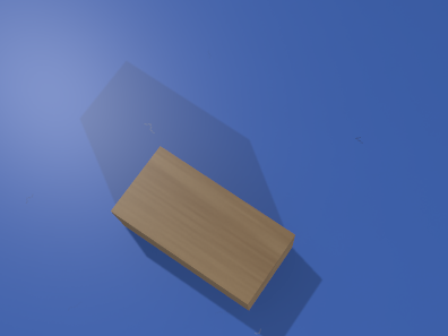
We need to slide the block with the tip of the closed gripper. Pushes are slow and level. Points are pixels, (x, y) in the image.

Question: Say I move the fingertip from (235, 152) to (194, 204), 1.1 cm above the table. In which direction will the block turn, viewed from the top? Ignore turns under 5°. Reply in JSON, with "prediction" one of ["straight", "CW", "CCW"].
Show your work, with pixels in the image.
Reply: In the image, it goes mostly down.
The center of mass is at (205, 230).
The push's line passes left of the center of mass.
Pushing down, left of the center of mass, turns it counterclockwise.
Answer: {"prediction": "CCW"}
